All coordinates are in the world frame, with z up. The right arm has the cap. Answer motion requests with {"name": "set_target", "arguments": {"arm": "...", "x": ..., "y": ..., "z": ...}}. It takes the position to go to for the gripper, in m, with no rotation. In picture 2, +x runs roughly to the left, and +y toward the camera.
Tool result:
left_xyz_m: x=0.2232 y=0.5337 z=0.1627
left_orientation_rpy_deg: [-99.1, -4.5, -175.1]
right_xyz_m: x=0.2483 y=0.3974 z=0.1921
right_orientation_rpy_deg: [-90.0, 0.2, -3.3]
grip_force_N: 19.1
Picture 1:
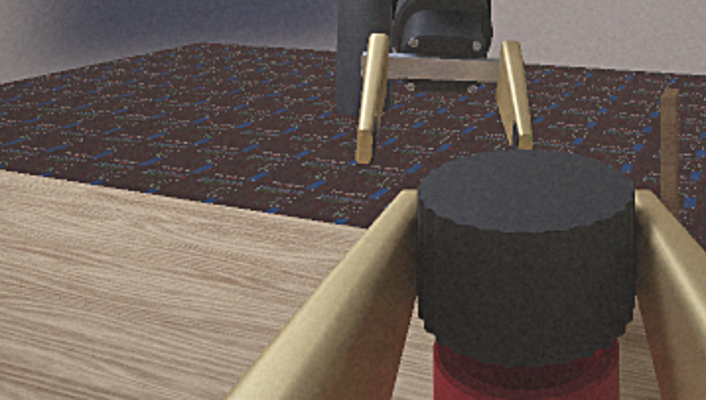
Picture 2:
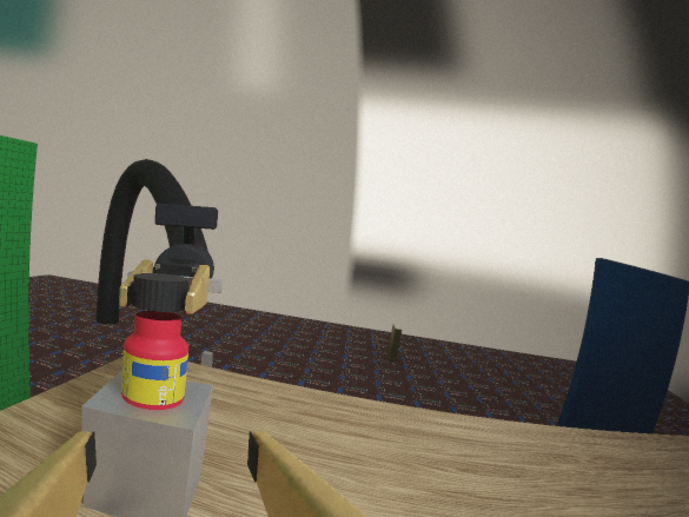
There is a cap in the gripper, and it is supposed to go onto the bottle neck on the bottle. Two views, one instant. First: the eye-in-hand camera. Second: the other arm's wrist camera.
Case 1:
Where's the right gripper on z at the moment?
0.1921
